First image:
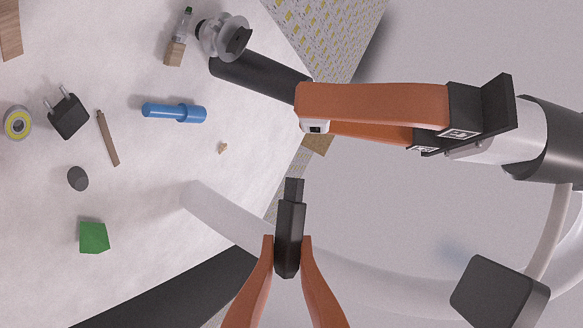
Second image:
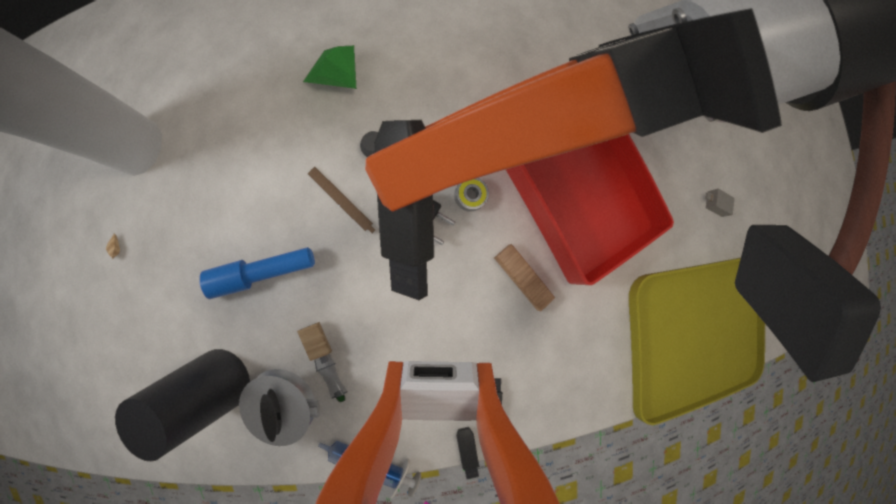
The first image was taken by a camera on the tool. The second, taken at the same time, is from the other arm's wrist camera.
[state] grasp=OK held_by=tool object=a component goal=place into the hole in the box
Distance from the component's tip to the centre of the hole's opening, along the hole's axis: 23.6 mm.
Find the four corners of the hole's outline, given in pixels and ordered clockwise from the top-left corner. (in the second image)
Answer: (414, 366), (452, 367), (453, 377), (413, 376)
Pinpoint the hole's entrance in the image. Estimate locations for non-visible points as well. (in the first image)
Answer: (315, 129)
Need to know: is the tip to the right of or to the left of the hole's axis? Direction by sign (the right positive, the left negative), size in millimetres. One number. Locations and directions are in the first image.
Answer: -9.1
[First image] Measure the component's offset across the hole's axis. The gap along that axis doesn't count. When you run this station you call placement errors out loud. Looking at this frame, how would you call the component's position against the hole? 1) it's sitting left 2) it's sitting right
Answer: 1
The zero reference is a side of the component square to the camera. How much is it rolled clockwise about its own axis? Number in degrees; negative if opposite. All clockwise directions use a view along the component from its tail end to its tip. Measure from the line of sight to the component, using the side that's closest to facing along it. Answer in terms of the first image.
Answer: 32
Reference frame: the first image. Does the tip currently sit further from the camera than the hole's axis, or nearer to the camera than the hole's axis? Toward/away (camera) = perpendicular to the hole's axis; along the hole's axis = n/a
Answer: Further
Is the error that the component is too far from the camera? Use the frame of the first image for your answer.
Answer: Yes
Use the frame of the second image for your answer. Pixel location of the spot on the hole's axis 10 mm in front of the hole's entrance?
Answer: (433, 347)
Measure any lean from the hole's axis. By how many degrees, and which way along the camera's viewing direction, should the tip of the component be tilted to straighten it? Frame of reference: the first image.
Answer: 2° away from the camera
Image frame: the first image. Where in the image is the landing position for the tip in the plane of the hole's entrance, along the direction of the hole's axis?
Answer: (297, 132)
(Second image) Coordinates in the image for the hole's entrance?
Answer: (433, 371)
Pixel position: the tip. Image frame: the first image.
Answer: (294, 177)
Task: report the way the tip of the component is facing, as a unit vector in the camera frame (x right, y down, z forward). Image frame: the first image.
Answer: [0.11, -0.99, 0.04]
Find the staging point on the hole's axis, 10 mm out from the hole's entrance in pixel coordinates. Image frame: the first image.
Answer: (314, 150)
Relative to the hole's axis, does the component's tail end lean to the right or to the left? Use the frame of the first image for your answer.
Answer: Left
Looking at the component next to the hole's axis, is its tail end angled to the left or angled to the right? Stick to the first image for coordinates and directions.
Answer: Left
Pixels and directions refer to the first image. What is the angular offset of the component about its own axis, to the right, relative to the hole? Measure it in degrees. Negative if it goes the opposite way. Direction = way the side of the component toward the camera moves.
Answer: 37
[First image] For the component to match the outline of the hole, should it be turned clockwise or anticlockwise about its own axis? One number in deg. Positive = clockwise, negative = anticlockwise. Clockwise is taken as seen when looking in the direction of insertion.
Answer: -37
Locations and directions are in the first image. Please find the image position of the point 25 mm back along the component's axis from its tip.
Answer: (289, 225)
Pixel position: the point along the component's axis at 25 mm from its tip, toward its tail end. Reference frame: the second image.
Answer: (405, 216)
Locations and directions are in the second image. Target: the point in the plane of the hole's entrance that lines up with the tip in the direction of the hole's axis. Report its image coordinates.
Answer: (411, 353)
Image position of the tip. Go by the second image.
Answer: (409, 293)
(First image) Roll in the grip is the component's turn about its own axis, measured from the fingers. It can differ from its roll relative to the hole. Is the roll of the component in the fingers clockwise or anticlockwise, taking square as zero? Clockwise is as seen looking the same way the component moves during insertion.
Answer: Clockwise
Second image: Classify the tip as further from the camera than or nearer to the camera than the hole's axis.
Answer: Further
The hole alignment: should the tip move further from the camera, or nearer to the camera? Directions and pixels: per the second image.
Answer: Nearer
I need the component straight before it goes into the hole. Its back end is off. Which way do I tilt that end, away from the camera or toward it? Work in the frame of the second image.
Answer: Toward the camera.
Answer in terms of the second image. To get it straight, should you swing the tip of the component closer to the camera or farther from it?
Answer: farther
